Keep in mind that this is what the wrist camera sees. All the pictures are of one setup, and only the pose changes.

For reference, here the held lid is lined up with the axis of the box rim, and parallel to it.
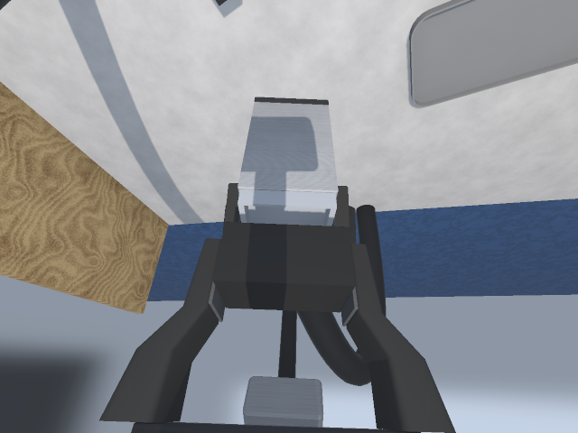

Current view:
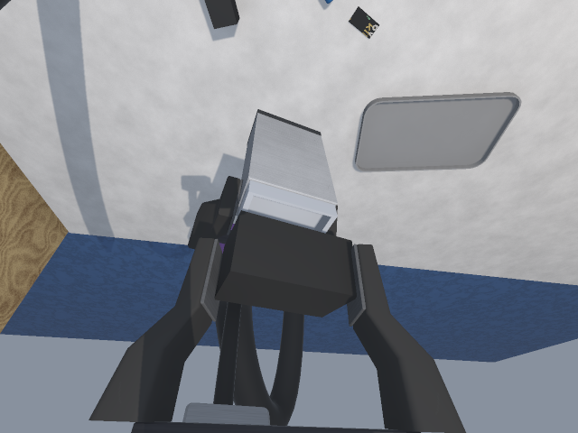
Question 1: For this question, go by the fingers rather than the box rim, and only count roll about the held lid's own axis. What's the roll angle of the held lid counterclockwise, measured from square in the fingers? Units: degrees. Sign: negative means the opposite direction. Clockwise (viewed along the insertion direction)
-22
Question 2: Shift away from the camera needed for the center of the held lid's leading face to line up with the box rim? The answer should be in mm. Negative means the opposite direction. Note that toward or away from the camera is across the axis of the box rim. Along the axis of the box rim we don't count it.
-0.1
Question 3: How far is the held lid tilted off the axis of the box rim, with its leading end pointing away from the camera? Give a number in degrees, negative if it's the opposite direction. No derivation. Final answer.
-9

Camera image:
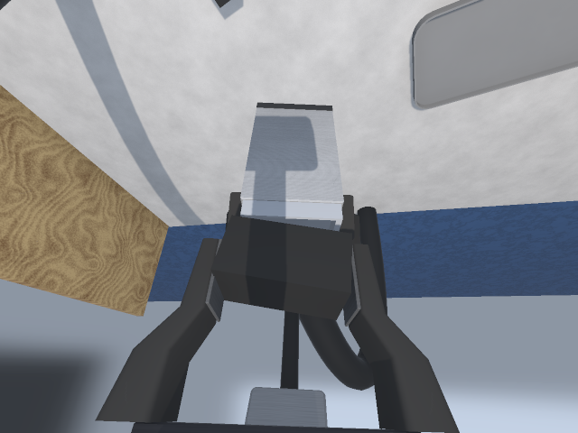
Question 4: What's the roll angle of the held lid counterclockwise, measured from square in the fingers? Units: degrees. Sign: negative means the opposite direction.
0
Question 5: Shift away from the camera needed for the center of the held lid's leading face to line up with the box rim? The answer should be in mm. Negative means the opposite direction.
0.0
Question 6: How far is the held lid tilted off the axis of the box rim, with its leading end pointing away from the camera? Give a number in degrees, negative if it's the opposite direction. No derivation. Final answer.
1

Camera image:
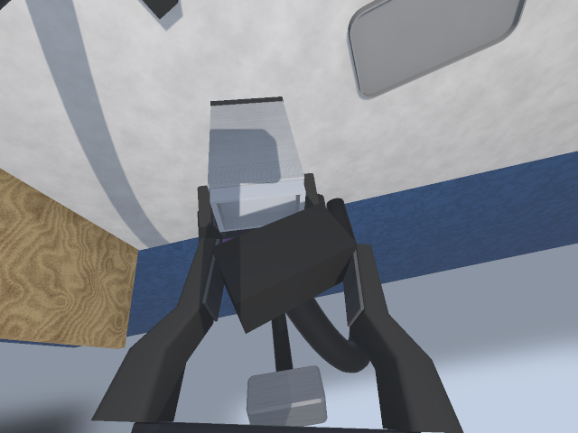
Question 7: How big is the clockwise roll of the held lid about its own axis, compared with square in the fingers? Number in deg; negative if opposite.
-1
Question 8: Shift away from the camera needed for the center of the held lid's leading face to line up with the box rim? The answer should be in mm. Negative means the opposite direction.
0.4
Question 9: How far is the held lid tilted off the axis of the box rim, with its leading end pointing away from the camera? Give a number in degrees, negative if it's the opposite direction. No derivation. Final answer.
2
